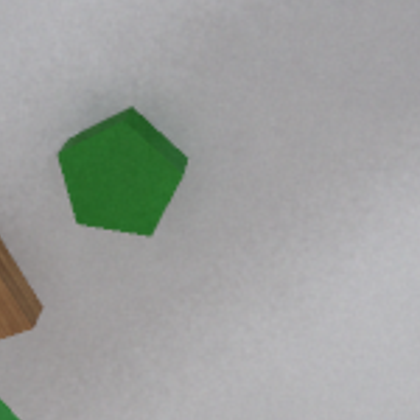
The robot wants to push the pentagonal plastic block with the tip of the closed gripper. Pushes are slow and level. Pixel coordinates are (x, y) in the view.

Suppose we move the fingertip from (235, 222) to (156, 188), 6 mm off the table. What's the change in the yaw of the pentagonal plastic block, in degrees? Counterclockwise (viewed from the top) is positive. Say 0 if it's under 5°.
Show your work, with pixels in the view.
In the view, it goes mostly left.
The center of mass is at (121, 174).
The push's line passes through the center of mass.
Pushing left, through the center of mass, slides it with almost no turn.
Answer: 0
